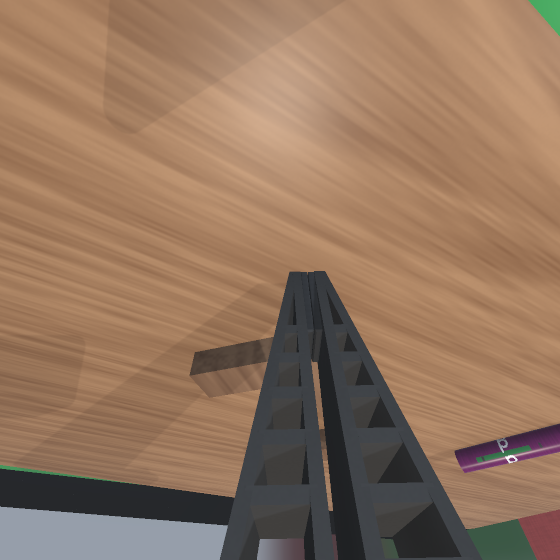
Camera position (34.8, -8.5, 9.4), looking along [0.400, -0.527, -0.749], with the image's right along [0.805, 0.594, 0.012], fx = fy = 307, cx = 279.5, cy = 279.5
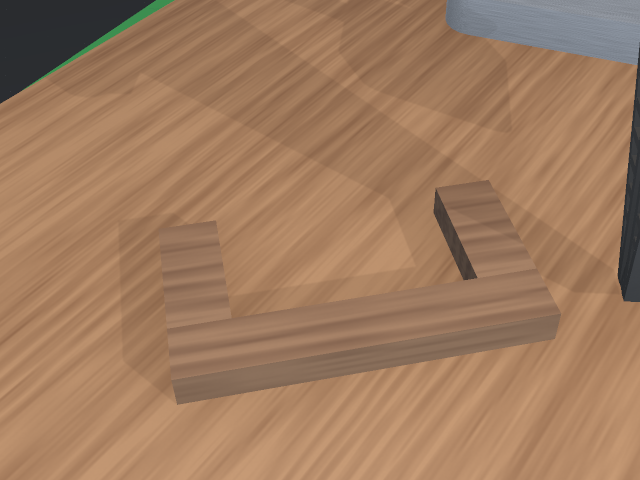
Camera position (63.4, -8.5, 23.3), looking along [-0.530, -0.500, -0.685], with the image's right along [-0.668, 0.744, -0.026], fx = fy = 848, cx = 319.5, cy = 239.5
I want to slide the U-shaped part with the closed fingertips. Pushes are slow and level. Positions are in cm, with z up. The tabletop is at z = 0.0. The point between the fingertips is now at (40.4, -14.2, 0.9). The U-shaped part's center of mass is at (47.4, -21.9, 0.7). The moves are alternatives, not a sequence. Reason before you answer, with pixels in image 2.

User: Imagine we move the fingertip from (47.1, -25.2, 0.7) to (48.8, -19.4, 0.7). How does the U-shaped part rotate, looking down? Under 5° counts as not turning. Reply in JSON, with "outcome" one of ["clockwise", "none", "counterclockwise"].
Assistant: Center of mass: (353, 300)
Path: (294, 255) to (385, 359)
Looking along the push, its line passes 0.6 cm right of the center of mass.
Pushing on the right turns it counterclockwise.
Answer: {"outcome": "counterclockwise"}

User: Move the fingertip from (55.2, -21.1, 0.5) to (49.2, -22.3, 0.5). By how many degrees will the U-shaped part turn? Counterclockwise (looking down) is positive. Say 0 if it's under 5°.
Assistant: Center of mass: (353, 300)
Path: (209, 459) to (313, 328)
Looking along the push, its line passes 0.7 cm left of the center of mass.
Pushing on the left turns it clockwise.
Answer: -16

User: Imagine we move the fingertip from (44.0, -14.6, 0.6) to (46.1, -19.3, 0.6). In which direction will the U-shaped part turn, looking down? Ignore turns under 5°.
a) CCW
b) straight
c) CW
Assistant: Center of mass: (353, 300)
Path: (583, 349) to (434, 317)
Looking along the push, its line passes 0.1 cm right of the center of mass.
The fingertip meets that side 61° from head-on, so it slides along it, and the force ends up right of the center of mass.
That turns it counterclockwise.
Answer: a

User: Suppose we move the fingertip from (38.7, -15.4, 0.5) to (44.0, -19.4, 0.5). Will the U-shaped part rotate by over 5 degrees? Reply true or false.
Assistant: Center of mass: (353, 300)
Path: (632, 257) to (466, 284)
The line of the push goes through the center of mass.
That leaves almost no lever to turn it.
Answer: false
